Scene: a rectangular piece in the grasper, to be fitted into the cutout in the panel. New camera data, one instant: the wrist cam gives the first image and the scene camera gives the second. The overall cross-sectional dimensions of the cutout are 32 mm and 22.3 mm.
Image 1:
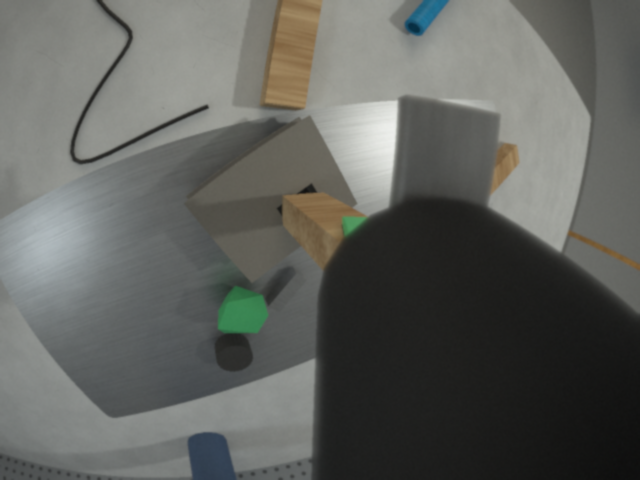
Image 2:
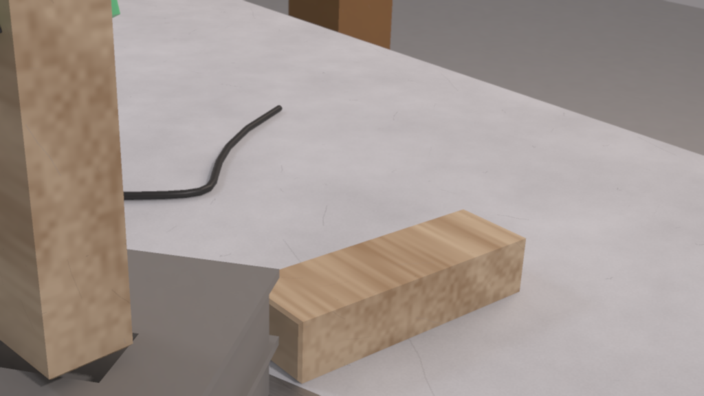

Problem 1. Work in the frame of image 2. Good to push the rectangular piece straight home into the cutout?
No. Turn the rectangular piece 32.1° counterclockwise, as seen from its tail end. Then guide it straight in.

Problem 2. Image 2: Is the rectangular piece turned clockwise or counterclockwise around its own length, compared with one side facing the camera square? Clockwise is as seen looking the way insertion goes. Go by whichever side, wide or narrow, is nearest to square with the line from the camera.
counterclockwise
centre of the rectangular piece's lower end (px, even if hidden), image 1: x=302, y=208
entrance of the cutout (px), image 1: x=301, y=207
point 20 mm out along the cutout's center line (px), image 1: x=311, y=214
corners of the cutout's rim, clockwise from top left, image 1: x=276, y=208, x=311, y=182, x=325, y=206, x=292, y=230
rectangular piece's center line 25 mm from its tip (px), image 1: x=315, y=218
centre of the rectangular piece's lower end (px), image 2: x=56, y=337
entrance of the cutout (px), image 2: x=58, y=347
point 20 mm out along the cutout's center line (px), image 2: x=50, y=274
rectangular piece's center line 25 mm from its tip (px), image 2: x=47, y=244
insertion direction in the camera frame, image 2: [-0.04, 0.92, 0.39]
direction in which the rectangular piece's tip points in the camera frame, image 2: [-0.04, 0.92, 0.39]
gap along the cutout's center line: 2.8 mm
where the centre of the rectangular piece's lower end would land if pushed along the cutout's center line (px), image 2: x=57, y=347
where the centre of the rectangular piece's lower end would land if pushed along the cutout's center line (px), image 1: x=301, y=207
